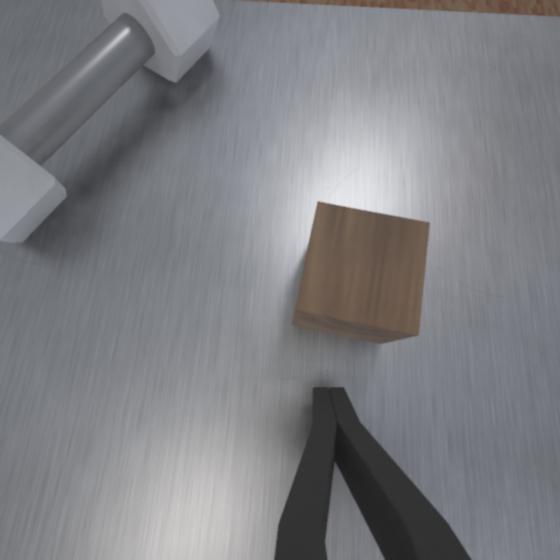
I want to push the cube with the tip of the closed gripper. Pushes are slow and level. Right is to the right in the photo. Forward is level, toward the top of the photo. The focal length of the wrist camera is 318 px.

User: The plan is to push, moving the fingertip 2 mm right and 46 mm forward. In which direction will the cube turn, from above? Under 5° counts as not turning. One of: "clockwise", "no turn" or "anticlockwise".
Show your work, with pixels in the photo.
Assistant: The push goes from [327, 406] to [327, 312].
In the photo, it goes mostly up.
The center of mass is at [352, 279]. Projected to the push's height, it's at [346, 286].
The push's line passes left of the center of mass.
Pushing up, left of the center of mass, turns it clockwise.
Answer: clockwise
